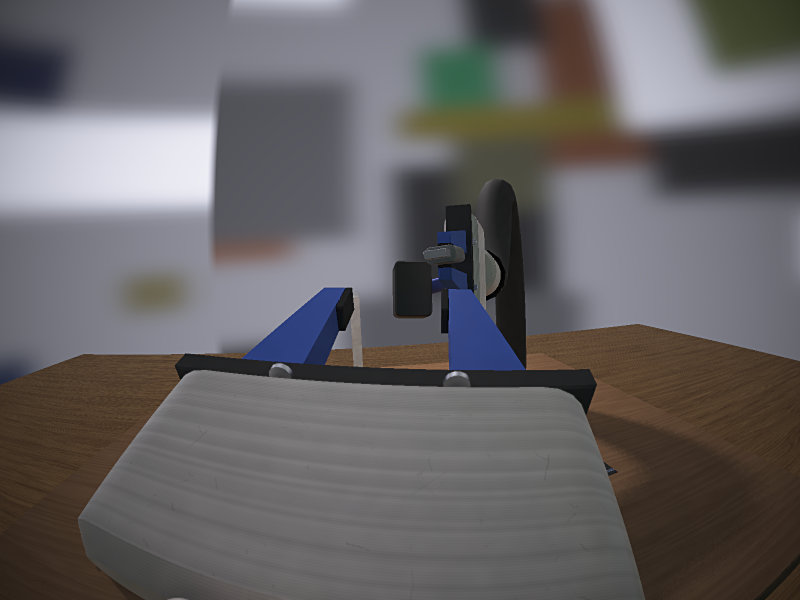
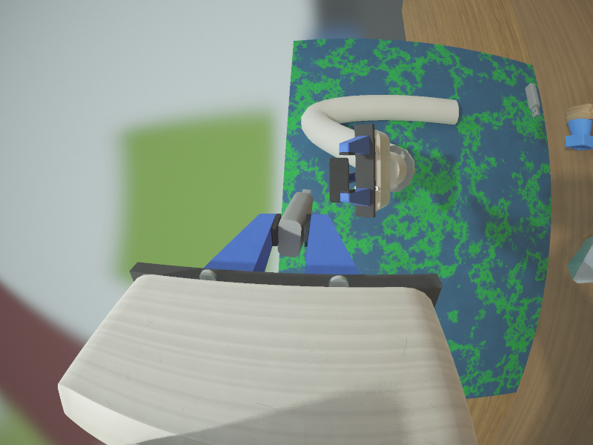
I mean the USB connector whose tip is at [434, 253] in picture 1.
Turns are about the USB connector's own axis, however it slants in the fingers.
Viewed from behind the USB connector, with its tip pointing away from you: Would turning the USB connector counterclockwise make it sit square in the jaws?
Yes
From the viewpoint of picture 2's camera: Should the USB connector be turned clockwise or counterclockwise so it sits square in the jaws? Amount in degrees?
Counterclockwise, 6°
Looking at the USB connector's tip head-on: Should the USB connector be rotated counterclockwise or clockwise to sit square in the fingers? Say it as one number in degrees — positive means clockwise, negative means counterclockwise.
6
